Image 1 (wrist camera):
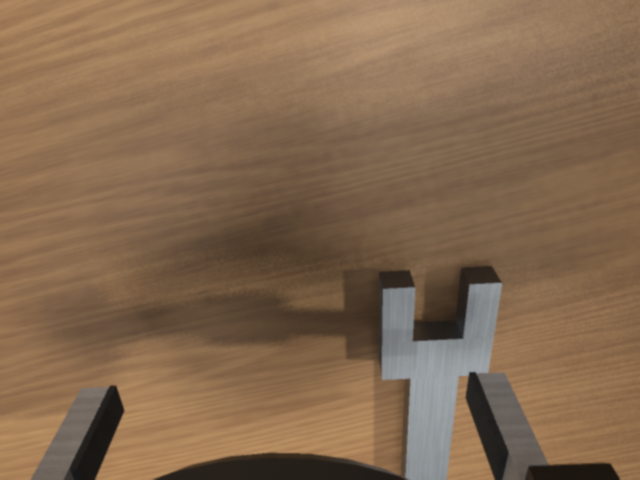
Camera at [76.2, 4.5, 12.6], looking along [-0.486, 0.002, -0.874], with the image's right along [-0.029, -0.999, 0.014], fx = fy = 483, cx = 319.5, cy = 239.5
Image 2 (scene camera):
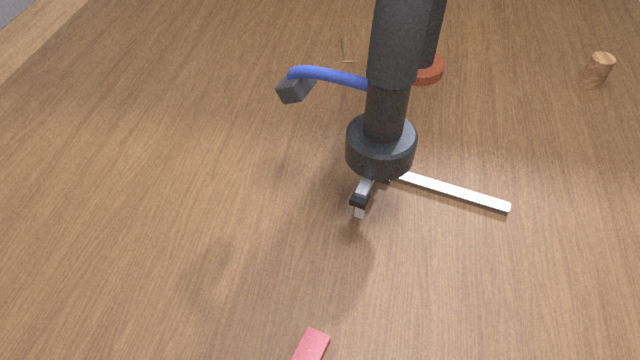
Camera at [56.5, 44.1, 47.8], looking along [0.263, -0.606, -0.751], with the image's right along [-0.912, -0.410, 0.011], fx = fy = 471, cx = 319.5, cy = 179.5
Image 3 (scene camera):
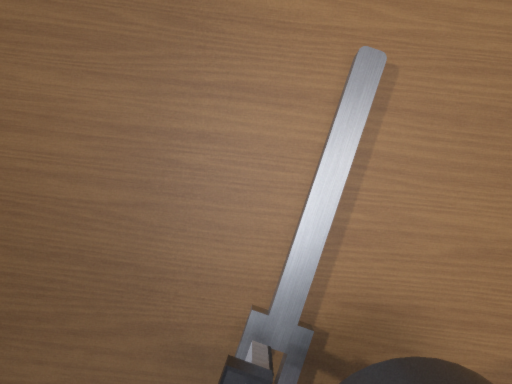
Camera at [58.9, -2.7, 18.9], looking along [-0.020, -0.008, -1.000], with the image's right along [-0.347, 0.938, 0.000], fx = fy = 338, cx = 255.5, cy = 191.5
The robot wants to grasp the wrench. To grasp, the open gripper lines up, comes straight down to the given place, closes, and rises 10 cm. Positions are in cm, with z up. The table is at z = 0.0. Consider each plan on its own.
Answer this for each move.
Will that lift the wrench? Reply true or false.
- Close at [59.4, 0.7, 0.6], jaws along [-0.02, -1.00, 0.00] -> true
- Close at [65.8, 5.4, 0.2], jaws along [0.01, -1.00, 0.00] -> false
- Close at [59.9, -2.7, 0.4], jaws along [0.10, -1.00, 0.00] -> true
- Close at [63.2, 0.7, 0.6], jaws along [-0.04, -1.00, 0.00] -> true
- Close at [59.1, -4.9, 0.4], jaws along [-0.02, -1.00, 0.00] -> false
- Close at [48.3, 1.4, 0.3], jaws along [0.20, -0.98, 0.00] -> false
